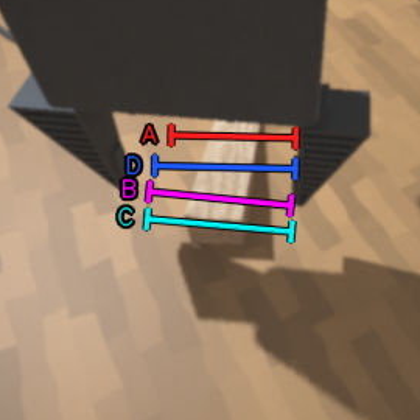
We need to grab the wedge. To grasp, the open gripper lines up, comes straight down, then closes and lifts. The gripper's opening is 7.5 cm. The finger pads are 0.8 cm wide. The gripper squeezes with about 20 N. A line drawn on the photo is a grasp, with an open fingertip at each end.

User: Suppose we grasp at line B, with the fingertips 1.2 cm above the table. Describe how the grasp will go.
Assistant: It's held firmly, and lifts cleanly.
